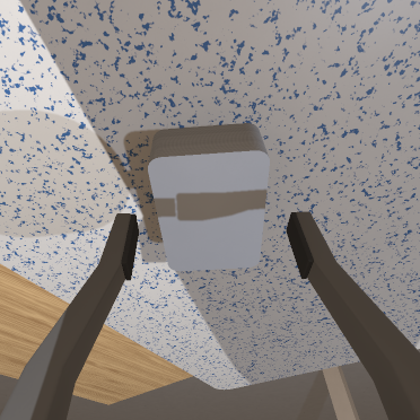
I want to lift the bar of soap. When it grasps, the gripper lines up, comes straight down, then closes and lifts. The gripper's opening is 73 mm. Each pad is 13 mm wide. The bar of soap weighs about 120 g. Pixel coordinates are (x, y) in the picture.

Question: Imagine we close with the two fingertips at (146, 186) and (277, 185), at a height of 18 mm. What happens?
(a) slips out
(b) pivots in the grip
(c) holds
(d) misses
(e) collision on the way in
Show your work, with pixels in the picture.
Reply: Way in: clear.
The fingers overlap it by 10 mm from their tips.
Width at the pads: 59 mm
Once gripped, the pads press on it head-on.
Weight: about 120 g
Center of mass: (210, 205), 18 mm horizontally from the middle of where it's gripped
The pads can hold that.
Answer: c
